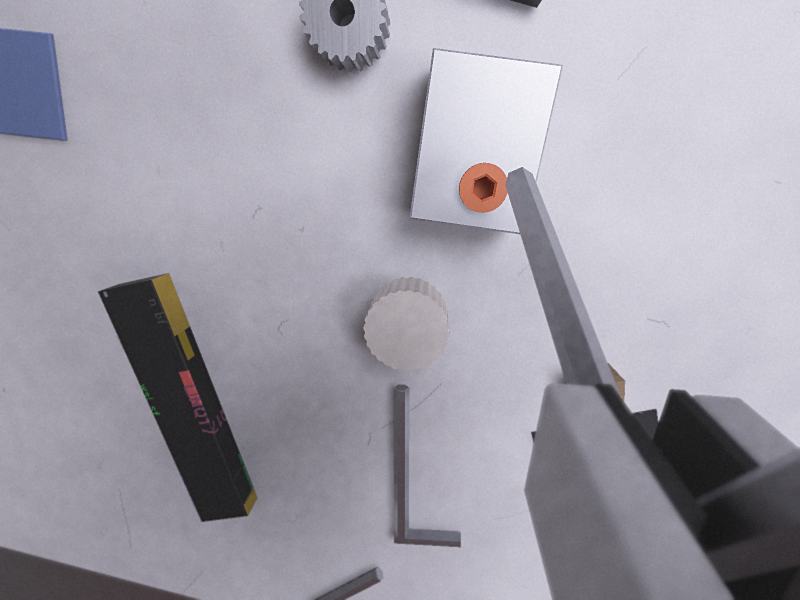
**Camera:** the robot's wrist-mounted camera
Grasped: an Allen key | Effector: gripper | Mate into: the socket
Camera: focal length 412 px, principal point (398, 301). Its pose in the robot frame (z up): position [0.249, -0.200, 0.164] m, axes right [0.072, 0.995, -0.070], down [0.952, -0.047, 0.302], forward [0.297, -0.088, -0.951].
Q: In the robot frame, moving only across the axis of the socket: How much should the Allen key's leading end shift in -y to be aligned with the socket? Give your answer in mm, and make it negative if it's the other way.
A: 6
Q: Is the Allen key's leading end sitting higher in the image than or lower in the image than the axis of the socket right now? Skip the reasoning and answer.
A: higher
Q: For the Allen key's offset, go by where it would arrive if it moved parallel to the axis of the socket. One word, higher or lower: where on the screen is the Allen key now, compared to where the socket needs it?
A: higher
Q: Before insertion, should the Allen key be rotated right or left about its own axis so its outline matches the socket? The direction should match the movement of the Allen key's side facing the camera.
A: right
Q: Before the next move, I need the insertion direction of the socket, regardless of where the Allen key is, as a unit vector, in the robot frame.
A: [0.00, 0.00, -1.00]
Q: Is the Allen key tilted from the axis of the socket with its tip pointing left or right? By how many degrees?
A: left, 3.7°
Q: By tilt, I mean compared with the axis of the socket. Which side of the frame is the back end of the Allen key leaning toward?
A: Right
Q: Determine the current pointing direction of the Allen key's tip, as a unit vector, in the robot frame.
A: [-0.53, -0.03, -0.85]
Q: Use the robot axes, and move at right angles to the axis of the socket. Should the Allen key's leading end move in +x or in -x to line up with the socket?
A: +x
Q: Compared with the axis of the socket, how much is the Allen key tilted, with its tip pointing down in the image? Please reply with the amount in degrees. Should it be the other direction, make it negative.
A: -31.5
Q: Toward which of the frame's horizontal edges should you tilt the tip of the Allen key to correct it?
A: Toward the bottom edge
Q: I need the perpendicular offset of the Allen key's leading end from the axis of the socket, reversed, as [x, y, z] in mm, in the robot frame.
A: [3.0, -5.6, 0.0]
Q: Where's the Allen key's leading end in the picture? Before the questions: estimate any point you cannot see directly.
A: (518, 178)
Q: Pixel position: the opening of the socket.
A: (483, 188)
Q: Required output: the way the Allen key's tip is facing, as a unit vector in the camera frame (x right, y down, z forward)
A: [0.00, -0.76, 0.65]
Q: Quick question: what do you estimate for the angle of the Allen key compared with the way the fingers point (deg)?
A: 27.9°
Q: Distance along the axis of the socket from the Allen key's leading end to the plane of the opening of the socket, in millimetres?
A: Can't tell exactly from nearly end-on: probably 18 to 33 mm. A look from the side would help.
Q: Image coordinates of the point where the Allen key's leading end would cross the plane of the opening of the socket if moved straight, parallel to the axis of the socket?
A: (501, 176)
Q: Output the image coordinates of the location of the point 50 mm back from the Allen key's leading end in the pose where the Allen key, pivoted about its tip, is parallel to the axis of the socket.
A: (592, 184)
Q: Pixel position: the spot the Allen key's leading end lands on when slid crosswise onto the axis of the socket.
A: (496, 192)
